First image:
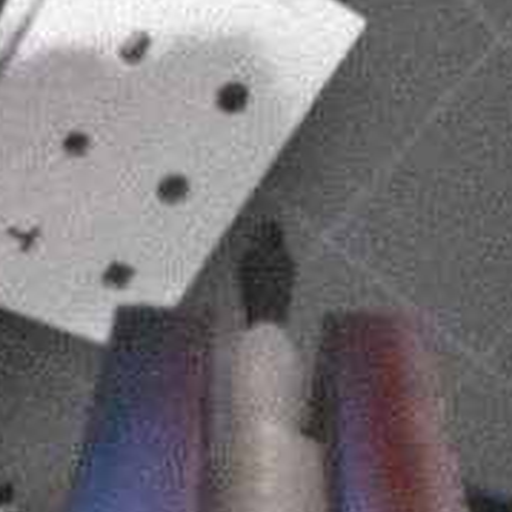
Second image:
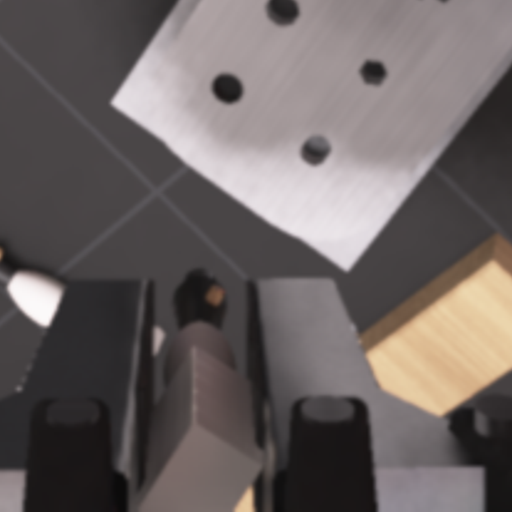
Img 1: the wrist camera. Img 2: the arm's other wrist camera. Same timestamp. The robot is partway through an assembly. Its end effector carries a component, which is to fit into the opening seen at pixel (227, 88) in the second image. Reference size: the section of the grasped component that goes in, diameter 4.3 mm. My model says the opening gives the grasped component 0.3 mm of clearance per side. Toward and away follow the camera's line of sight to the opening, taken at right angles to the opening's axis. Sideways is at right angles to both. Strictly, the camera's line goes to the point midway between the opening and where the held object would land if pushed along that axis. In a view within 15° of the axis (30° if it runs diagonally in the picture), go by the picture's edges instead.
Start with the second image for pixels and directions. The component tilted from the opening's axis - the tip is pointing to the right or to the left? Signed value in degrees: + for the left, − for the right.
+8
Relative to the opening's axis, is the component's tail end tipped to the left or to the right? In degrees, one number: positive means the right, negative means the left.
+8
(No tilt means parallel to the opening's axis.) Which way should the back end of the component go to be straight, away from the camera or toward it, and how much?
Away from the camera, 18 degrees.
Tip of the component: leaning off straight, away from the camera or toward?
Away
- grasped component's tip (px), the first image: (266, 232)
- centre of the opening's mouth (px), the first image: (232, 97)
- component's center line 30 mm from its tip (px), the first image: (264, 446)
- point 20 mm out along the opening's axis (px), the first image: (268, 156)
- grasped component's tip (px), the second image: (199, 283)
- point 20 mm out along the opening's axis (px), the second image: (195, 150)
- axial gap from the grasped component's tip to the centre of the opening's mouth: 0.0455 m
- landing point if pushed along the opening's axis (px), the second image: (272, 113)
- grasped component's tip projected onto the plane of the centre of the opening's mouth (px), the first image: (184, 79)
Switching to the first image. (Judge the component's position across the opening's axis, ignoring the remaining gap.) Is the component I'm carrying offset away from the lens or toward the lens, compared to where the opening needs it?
It's offset toward the lens.
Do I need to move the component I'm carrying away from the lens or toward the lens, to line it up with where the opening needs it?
I need to move it away from the lens.
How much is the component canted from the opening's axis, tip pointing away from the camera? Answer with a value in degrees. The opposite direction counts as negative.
-5
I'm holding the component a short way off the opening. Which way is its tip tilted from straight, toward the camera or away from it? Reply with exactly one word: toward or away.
toward
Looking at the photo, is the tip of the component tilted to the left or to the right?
To the right.
